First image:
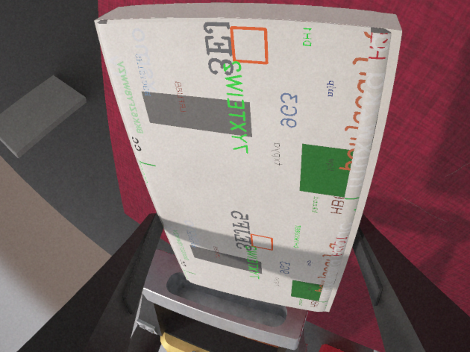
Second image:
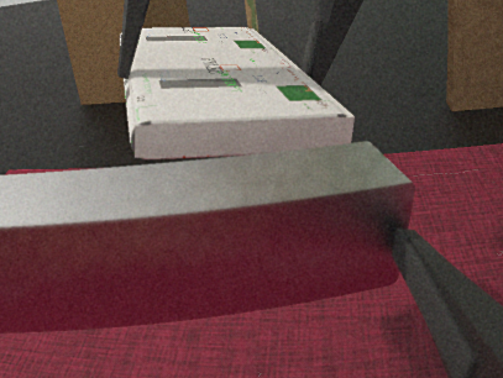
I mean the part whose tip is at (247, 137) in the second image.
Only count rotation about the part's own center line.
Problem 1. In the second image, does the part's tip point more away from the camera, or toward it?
Toward
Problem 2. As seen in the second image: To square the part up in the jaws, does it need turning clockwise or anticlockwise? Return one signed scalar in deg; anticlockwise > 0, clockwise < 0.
-17
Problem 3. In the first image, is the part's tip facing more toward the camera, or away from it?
Away
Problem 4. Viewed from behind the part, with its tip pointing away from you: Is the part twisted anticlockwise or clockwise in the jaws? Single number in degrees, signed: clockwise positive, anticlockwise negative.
+17
